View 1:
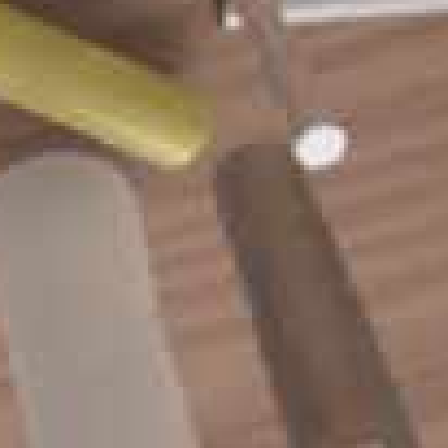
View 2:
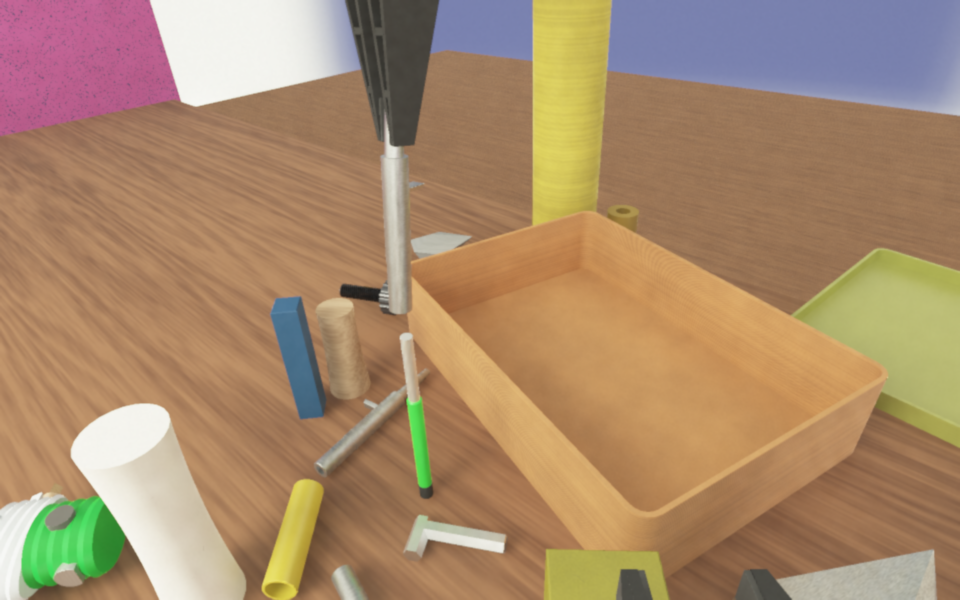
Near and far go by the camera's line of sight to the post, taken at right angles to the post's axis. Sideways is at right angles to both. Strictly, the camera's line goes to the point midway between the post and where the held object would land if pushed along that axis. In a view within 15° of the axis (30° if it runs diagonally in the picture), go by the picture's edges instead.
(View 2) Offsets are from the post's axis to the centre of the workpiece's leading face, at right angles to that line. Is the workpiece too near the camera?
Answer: No
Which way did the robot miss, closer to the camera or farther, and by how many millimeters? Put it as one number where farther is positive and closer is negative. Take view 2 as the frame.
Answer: +10.6 mm
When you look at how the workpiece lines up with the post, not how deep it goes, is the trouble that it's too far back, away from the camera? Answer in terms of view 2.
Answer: Yes
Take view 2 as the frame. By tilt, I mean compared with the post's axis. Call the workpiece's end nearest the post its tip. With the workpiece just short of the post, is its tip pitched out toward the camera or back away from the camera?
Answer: Out toward the camera
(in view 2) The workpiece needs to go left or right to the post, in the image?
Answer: Right
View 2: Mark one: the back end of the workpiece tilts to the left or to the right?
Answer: right
